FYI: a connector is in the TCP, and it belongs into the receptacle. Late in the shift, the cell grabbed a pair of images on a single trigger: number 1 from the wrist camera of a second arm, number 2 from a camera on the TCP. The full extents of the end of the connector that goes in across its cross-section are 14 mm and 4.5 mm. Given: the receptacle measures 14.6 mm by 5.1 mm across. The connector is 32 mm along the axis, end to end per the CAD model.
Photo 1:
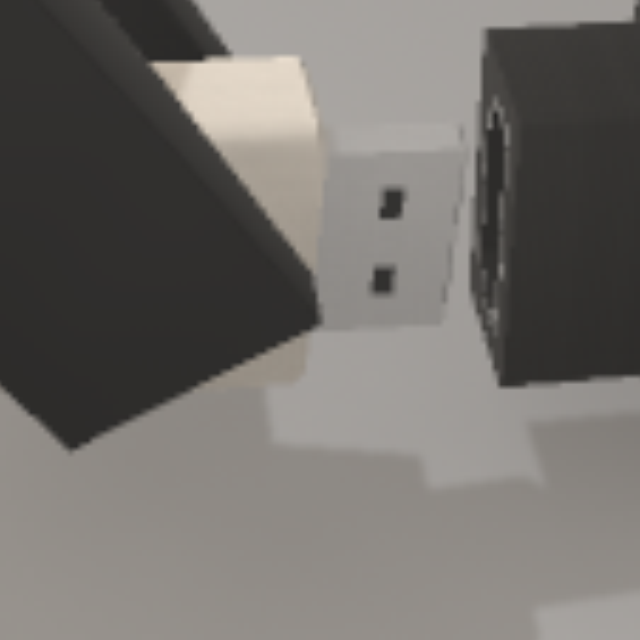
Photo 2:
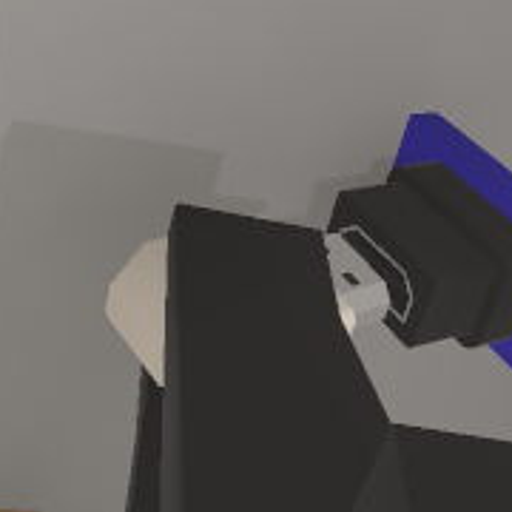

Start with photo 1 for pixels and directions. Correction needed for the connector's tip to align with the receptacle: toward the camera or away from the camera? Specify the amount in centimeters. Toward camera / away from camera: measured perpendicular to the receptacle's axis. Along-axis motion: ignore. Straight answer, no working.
Toward, 0.02 cm

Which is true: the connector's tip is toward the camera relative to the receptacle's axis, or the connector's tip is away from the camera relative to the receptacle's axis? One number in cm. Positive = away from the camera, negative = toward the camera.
0.02

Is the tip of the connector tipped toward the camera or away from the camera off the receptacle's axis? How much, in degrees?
Away, 4°

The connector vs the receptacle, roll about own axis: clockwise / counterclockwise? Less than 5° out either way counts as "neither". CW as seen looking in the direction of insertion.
neither
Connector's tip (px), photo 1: [448, 215]
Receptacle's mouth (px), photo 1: [492, 210]
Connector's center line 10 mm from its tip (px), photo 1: [288, 224]
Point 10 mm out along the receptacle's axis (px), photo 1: [331, 222]
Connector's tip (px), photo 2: [356, 269]
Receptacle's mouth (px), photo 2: [374, 267]
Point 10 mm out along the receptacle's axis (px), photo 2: [311, 280]
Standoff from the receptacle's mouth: 0.27 cm
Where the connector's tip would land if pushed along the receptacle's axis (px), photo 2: [373, 266]
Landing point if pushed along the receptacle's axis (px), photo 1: [492, 212]
